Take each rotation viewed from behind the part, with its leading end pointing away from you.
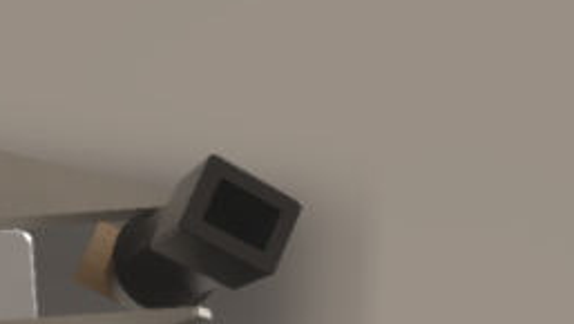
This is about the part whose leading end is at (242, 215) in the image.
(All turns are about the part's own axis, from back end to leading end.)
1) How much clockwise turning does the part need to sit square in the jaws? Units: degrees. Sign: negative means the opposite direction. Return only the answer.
27
